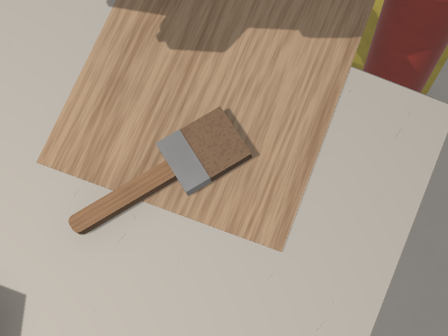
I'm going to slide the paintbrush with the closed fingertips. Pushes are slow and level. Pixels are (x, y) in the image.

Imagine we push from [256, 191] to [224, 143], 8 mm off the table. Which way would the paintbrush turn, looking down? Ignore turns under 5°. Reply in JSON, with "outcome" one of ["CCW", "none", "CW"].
{"outcome": "CCW"}
